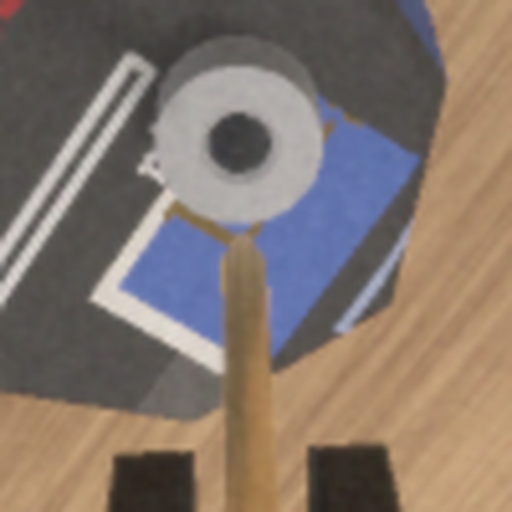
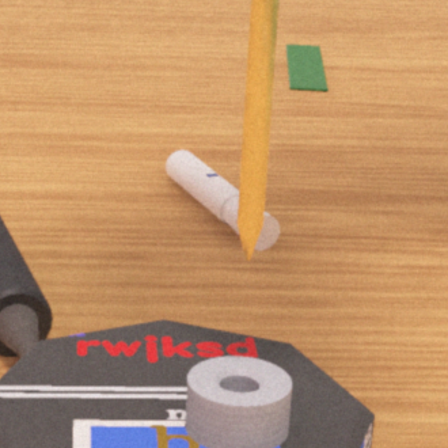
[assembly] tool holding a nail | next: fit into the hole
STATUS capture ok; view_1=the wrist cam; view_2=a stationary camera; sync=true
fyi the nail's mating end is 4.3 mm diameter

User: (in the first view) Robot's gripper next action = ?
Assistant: It's lined up and straight, so push it straight in.
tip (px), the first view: (242, 235)
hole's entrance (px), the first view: (239, 146)
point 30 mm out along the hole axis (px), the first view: (243, 271)
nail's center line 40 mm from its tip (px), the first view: (250, 444)
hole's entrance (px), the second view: (239, 380)
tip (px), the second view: (247, 260)
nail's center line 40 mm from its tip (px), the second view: (263, 18)
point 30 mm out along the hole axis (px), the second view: (250, 214)
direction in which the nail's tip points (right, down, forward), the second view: [-0.04, 0.93, 0.37]
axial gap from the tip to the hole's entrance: 22 mm
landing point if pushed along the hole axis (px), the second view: (239, 380)
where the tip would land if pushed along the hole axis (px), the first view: (239, 146)
